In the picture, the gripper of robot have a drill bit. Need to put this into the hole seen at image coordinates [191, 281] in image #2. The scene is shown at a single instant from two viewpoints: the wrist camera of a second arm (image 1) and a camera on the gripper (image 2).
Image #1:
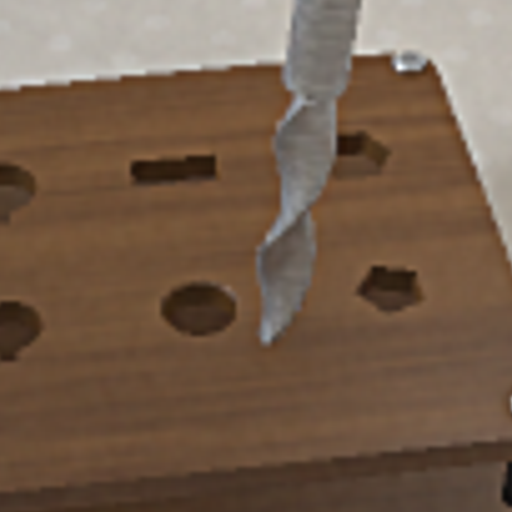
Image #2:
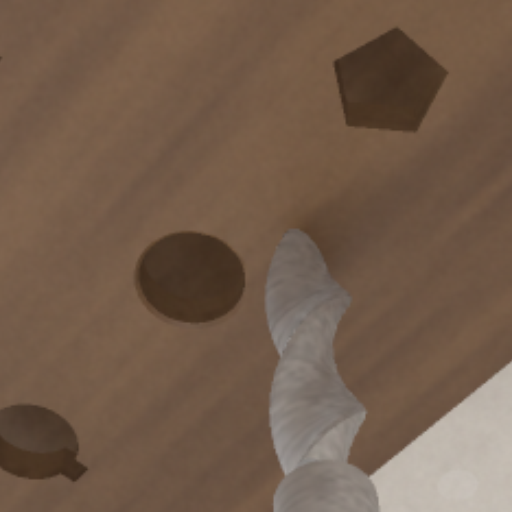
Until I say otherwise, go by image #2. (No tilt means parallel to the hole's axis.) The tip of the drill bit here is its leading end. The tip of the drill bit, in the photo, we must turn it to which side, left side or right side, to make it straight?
right
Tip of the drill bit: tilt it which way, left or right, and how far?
3° to the right
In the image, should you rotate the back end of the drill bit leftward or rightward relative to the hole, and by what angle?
Leftward, 3°
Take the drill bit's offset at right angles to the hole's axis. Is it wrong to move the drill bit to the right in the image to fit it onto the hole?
Yes
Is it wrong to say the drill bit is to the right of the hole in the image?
No
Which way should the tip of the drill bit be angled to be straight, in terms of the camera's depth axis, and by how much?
Toward the camera, 7°
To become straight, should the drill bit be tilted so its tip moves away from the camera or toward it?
It should be tilted so its tip moves toward the camera.
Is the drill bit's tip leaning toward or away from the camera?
It's leaning away from the camera.
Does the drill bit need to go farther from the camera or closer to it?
Farther from the camera, by 5 mm.
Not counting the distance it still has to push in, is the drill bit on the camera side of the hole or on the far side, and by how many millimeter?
On the camera side, 5 mm.
